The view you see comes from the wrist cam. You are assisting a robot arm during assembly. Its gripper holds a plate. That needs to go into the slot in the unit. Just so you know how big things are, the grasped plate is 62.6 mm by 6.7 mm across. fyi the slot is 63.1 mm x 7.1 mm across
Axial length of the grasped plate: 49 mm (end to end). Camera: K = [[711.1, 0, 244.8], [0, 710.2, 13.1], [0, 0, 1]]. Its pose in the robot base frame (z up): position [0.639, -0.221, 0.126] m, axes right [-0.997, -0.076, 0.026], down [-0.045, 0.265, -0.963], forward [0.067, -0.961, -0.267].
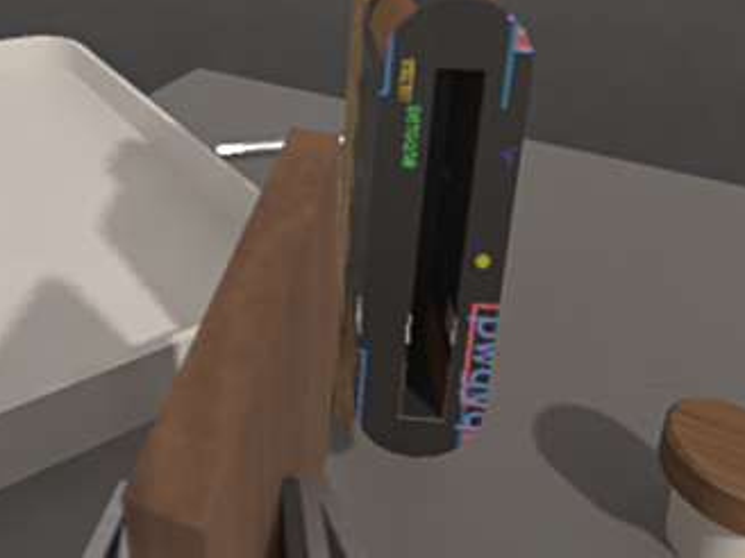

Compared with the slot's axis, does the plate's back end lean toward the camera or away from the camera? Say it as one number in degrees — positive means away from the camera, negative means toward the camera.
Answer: 7
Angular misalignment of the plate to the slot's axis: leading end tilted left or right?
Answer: Right
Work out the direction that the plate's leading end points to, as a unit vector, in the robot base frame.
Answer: [-0.23, -0.96, 0.16]
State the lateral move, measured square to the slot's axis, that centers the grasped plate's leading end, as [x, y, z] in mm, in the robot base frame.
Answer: [-20.2, 0.0, 3.4]
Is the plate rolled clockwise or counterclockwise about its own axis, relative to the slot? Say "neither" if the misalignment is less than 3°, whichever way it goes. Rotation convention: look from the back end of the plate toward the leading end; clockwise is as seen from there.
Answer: neither
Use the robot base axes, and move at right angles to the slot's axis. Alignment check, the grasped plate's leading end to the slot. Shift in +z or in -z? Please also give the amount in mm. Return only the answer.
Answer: +z, 3 mm
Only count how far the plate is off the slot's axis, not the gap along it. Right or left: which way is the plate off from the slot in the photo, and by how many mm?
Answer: Left, 20 mm
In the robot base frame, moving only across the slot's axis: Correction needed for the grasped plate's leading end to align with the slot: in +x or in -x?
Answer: -x
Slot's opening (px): [439, 257]
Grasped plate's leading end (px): [311, 307]
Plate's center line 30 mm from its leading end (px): [251, 511]
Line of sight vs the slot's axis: 35°
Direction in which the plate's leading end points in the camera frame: [0.30, -0.40, 0.86]
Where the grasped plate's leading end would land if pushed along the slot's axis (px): [310, 267]
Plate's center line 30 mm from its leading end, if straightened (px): [315, 492]
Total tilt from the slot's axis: 16°
